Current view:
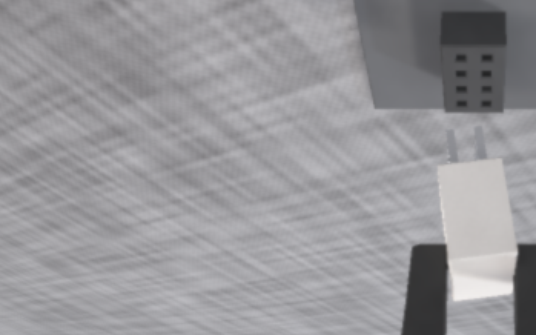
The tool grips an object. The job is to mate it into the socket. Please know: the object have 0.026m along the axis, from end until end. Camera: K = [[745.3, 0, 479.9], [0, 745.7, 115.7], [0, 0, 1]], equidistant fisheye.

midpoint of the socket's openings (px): (473, 82)
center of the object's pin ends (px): (464, 150)
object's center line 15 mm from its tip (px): (474, 222)
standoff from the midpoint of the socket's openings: 16 mm
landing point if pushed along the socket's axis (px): (465, 82)
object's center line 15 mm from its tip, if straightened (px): (463, 221)
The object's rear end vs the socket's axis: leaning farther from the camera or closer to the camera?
farther
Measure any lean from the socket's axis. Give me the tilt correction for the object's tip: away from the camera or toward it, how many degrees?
Away from the camera, 2°
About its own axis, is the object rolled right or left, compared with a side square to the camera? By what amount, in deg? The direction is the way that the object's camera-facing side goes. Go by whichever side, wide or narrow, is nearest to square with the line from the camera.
3 deg right
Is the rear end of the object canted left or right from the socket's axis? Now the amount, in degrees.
8 deg right
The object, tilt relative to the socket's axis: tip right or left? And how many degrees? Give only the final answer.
8 deg left
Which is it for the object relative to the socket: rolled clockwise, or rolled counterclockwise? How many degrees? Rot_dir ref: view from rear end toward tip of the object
0 deg
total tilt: 8 deg
